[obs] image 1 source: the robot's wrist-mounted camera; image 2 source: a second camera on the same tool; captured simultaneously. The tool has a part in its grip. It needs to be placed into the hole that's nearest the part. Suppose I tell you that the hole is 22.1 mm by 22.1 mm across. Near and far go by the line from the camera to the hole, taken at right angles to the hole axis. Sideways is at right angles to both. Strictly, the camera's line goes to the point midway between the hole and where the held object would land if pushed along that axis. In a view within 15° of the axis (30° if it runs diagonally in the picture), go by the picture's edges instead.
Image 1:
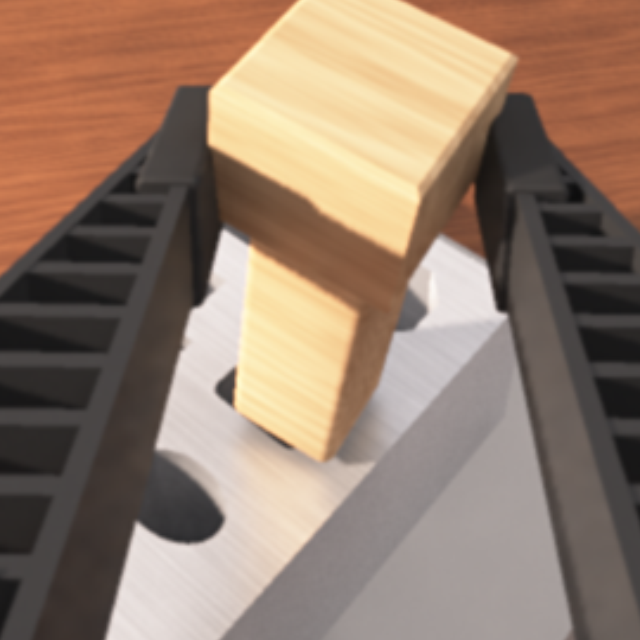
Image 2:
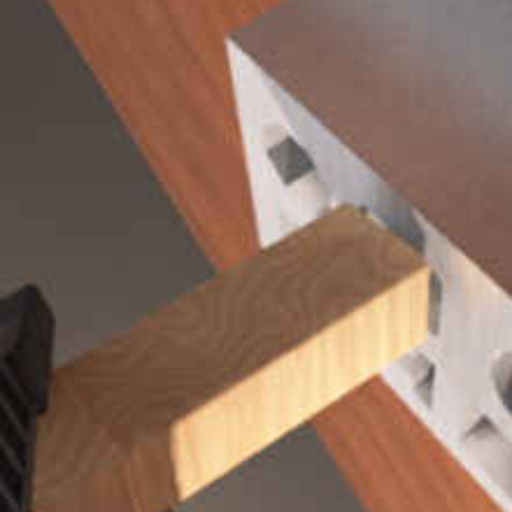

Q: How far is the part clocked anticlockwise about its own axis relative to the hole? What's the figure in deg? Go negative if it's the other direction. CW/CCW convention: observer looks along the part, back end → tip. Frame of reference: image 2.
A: 10

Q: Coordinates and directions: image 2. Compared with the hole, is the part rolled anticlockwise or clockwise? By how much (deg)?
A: 10° anticlockwise

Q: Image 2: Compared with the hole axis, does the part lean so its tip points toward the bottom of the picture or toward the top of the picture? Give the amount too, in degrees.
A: 2° down

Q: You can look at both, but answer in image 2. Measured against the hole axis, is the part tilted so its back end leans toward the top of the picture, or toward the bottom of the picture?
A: Up

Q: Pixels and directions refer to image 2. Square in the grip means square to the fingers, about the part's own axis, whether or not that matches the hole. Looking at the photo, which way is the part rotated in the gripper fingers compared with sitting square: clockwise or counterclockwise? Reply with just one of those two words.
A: clockwise

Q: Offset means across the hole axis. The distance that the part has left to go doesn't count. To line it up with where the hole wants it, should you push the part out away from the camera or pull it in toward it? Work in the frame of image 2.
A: Push out

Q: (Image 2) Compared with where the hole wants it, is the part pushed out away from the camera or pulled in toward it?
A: Pulled in

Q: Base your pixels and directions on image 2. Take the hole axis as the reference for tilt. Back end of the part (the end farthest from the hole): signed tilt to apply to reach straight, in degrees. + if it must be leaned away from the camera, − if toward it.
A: 9°

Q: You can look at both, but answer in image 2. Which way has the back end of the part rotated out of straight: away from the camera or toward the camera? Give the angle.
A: Toward the camera, 9°
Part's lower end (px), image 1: (308,391)
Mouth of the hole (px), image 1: (288,383)
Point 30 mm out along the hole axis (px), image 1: (284,285)
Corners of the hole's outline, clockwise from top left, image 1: (208,389), (284,320), (366,377), (292,454)
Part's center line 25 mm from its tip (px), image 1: (321,324)
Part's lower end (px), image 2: (383,270)
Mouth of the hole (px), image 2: (398,271)
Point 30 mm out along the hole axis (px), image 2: (269,360)
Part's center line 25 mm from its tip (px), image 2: (274,338)
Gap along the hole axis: 4.5 mm
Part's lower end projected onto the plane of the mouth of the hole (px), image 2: (403,257)
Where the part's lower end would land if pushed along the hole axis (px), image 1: (308,405)
